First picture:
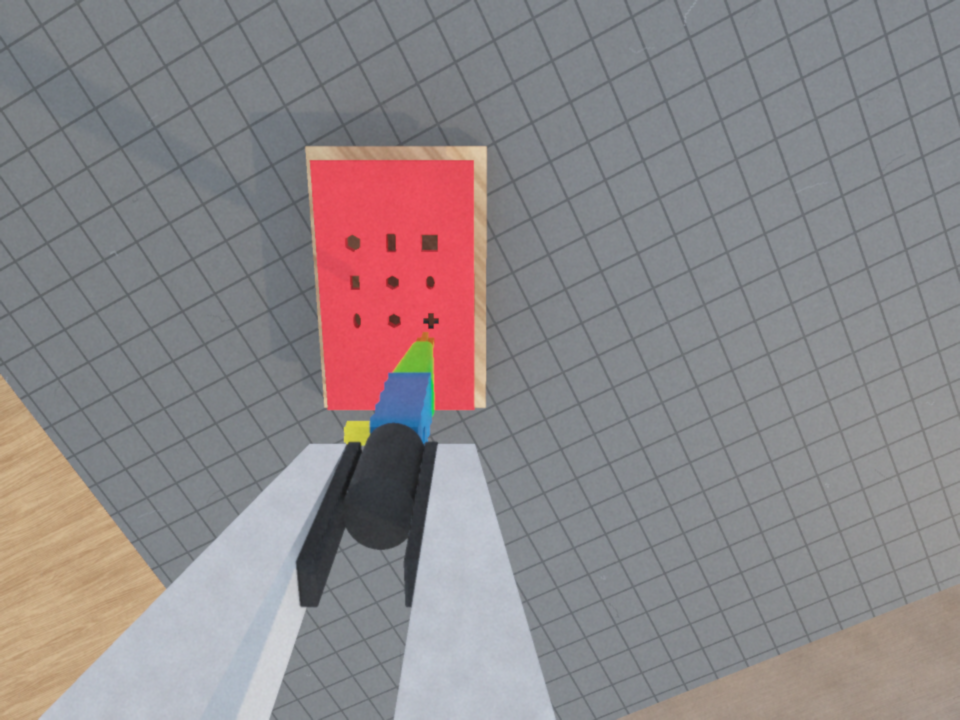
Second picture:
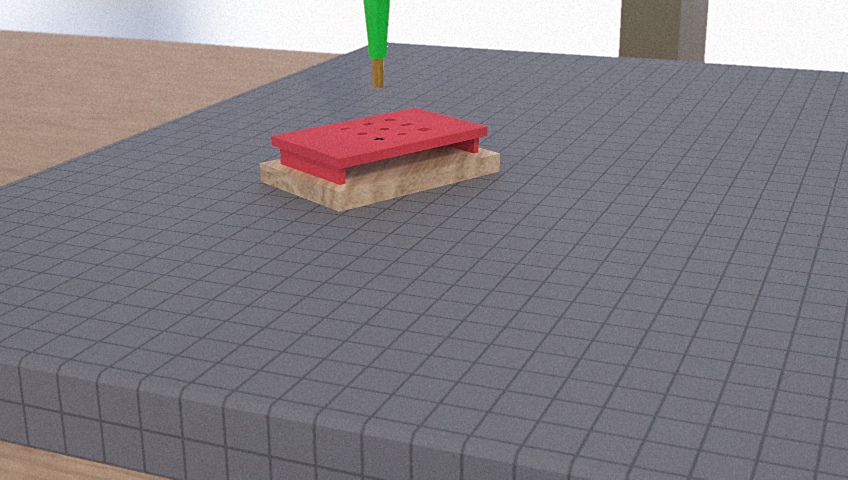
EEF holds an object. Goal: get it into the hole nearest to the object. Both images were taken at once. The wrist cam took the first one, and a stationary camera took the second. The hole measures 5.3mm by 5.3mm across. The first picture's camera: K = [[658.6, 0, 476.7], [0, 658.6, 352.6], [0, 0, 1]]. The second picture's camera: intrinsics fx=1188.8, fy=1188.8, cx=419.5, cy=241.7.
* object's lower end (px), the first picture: (425, 340)
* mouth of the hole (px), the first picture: (430, 320)
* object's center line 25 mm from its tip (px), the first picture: (418, 367)
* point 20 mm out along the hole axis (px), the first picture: (426, 337)
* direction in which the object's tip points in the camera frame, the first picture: [0.00, -0.30, 0.96]
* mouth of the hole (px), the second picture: (379, 138)
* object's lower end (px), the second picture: (378, 86)
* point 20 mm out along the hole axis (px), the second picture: (378, 92)
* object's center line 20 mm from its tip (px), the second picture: (377, 39)
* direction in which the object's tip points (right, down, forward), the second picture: [0.01, 0.94, 0.33]
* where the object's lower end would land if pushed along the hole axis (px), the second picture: (379, 138)
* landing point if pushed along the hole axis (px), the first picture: (430, 320)
